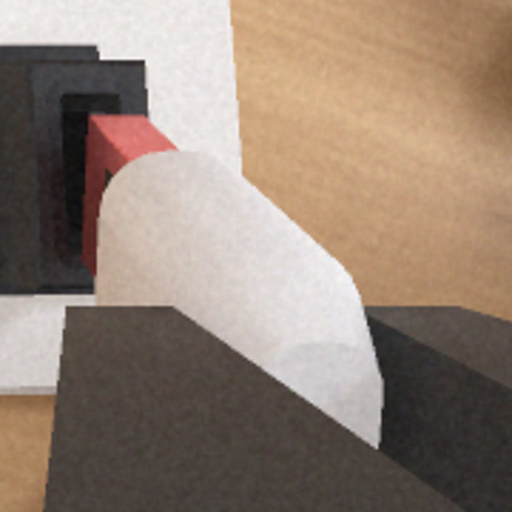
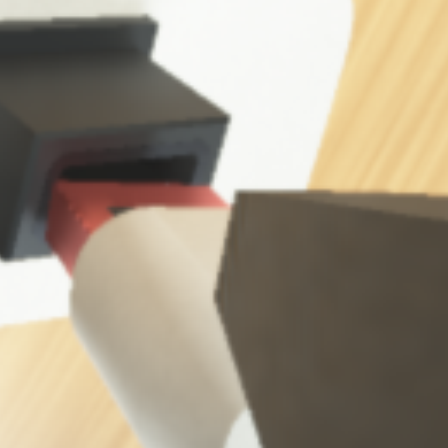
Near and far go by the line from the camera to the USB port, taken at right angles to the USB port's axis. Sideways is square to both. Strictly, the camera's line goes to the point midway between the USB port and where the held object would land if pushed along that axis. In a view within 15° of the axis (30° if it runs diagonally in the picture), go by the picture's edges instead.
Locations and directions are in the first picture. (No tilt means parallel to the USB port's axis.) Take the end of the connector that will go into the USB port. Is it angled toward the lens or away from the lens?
Away from the lens
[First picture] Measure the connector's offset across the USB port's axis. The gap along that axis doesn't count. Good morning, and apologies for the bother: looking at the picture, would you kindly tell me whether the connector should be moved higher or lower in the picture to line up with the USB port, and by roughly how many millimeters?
Higher, by 1 mm
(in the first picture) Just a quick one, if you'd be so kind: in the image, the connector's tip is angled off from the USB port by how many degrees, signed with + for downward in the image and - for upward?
-20°
